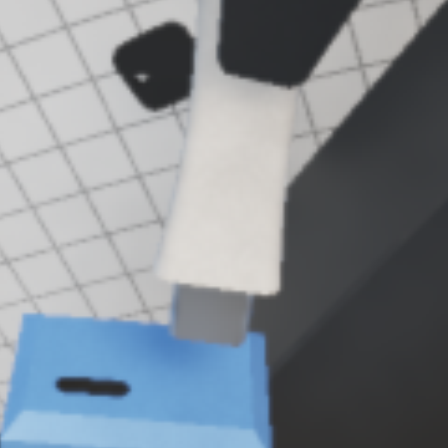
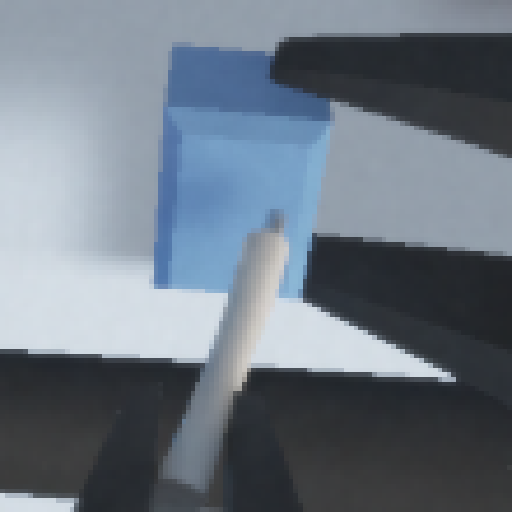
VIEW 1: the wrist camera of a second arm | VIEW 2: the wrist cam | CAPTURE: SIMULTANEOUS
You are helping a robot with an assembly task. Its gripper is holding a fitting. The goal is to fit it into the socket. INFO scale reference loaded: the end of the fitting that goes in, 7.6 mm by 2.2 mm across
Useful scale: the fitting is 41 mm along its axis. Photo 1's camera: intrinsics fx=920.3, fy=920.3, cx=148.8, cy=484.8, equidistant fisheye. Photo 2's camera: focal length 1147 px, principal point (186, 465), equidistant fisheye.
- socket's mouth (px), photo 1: (92, 386)
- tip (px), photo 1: (206, 337)
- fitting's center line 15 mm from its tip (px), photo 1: (229, 195)
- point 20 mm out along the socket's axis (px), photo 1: (101, 232)
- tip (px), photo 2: (272, 234)
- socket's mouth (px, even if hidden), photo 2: (258, 254)
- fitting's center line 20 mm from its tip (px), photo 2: (229, 359)
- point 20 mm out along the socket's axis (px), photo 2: (255, 375)
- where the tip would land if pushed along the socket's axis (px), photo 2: (272, 185)
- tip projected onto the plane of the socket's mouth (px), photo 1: (195, 398)
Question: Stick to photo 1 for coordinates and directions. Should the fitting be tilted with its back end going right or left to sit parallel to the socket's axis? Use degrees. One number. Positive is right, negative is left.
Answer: 0
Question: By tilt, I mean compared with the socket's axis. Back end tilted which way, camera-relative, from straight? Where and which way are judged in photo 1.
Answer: Away from the camera.
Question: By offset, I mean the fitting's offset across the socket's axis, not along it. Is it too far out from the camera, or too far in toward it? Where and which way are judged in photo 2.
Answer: Too far in toward the camera, 10.6 mm.
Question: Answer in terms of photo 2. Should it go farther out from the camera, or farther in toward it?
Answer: Farther out from the camera, 10.6 mm.
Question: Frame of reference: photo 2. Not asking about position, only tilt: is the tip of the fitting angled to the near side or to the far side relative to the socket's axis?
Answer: far side
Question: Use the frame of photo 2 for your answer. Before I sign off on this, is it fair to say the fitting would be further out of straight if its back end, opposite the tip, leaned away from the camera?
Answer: No
